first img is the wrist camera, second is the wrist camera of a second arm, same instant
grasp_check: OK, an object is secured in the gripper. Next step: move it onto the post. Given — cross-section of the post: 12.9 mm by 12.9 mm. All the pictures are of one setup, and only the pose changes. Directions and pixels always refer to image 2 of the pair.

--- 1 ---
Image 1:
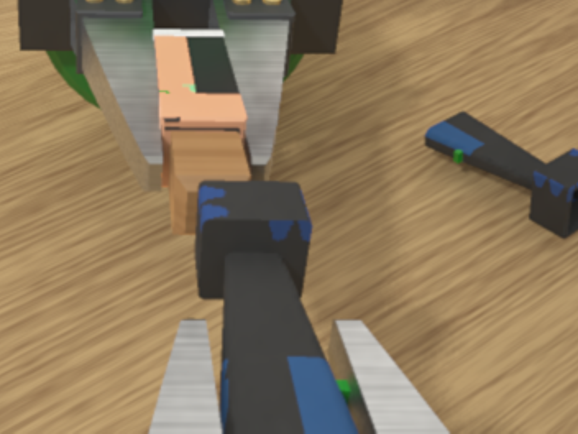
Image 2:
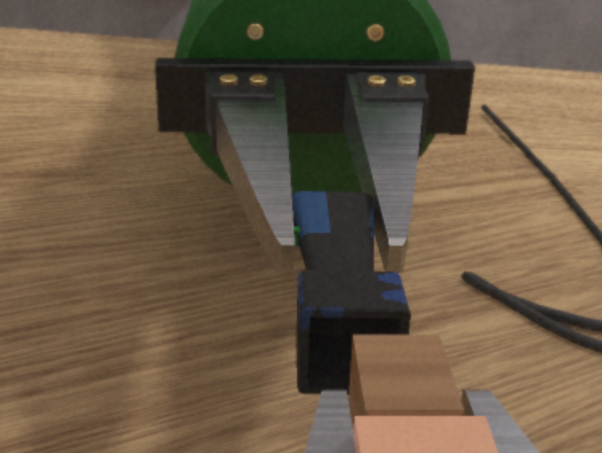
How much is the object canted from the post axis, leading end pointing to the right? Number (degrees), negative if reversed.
-1

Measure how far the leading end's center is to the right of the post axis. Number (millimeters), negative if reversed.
-5.6

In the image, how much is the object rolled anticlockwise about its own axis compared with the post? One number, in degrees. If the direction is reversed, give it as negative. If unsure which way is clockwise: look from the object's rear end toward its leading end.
1

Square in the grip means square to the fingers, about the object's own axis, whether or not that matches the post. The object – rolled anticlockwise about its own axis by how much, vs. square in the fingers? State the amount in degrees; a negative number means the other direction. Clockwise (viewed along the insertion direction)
0
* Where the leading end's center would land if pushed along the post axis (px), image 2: (354, 360)
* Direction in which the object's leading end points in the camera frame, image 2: [-0.02, 0.35, -0.94]
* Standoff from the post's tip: 1.3 mm

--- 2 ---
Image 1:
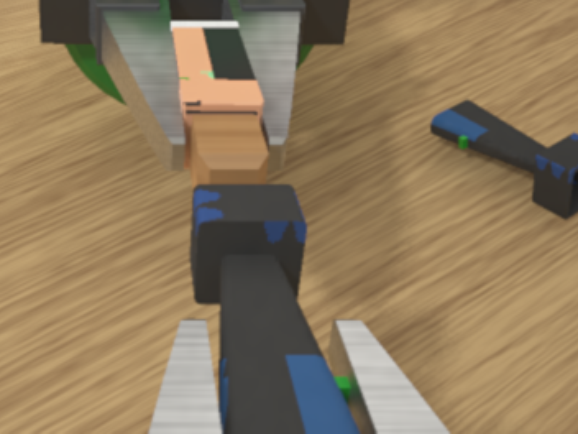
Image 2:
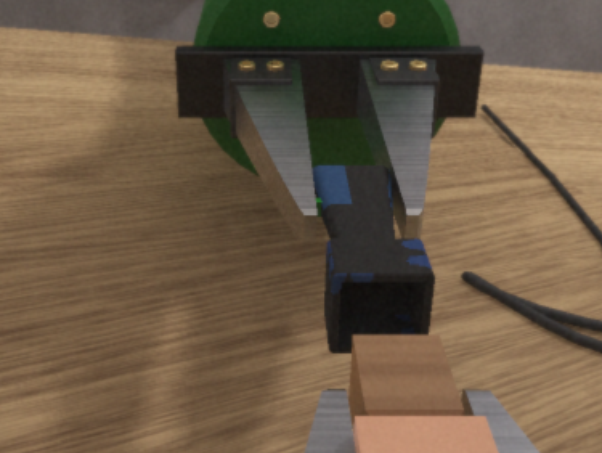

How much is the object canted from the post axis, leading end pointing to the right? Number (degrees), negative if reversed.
0

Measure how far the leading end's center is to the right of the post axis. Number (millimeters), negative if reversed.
0.0

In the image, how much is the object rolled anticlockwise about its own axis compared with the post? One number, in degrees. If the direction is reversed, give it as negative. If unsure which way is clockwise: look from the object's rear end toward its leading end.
0

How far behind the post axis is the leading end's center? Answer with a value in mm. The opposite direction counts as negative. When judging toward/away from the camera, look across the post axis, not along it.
0.0

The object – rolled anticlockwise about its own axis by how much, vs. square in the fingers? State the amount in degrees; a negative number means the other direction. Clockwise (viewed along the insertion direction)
0
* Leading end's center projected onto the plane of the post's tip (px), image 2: (390, 358)
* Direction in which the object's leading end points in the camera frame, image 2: [0.00, 0.38, -0.92]
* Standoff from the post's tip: 9.8 mm
